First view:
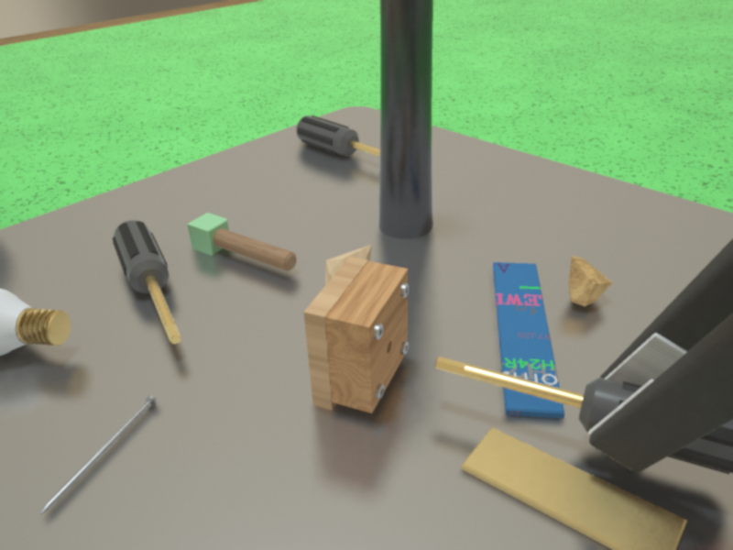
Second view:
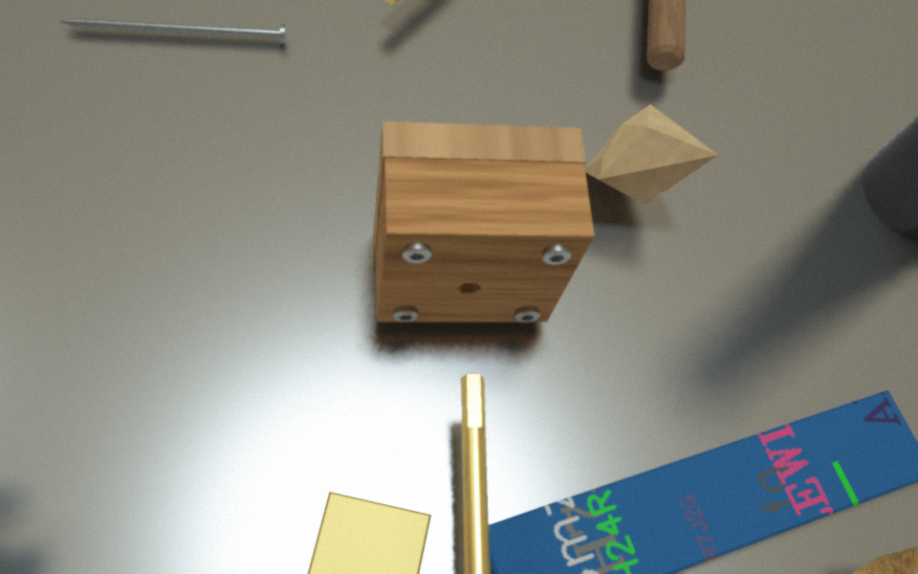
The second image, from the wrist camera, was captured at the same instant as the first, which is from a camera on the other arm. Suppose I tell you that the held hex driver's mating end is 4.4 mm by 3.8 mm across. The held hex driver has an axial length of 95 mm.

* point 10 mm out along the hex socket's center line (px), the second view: [472, 336]
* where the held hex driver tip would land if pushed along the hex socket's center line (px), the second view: [466, 291]
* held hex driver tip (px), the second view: [472, 376]
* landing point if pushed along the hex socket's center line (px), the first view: [389, 350]
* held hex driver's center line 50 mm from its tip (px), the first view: [590, 403]
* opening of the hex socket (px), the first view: [389, 347]
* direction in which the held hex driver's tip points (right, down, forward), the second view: [-0.02, -0.90, 0.44]

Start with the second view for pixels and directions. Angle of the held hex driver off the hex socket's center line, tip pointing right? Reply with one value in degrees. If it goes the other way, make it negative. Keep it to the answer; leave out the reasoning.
2.2

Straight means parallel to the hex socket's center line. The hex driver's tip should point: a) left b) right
a

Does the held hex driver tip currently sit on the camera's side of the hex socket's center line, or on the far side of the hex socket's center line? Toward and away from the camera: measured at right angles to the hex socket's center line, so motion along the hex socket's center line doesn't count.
far side

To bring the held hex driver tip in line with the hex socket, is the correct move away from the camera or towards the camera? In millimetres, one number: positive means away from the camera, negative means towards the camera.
-1.4
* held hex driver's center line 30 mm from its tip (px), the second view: [477, 545]
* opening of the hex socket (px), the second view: [469, 288]
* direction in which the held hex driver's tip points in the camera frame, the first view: [-0.91, -0.21, 0.37]
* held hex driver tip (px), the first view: [437, 362]
